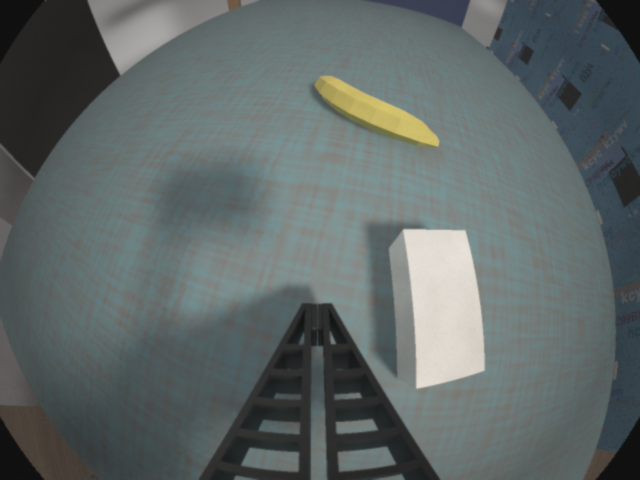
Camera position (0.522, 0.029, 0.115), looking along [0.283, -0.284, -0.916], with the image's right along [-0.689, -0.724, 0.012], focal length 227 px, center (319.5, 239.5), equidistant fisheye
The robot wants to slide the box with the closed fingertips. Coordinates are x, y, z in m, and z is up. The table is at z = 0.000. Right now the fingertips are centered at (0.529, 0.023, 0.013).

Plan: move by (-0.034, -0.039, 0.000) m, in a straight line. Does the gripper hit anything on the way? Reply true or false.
true
